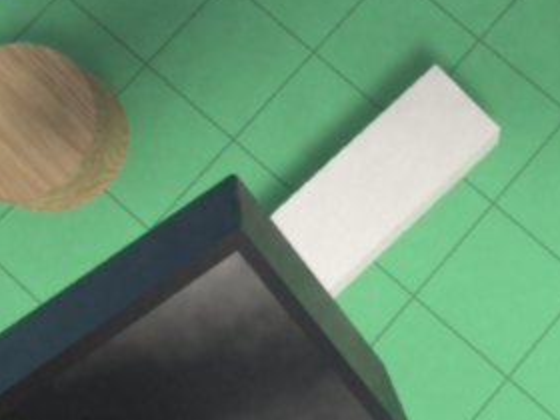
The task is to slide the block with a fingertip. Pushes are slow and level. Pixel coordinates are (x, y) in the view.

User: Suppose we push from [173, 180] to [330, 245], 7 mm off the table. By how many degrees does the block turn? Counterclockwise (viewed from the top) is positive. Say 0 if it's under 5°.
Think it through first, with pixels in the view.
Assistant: In the view, it goes mostly right.
The center of mass is at [377, 189].
The push's line passes below the center of mass.
Pushing right, below the center of mass, turns it counterclockwise.
Answer: 37
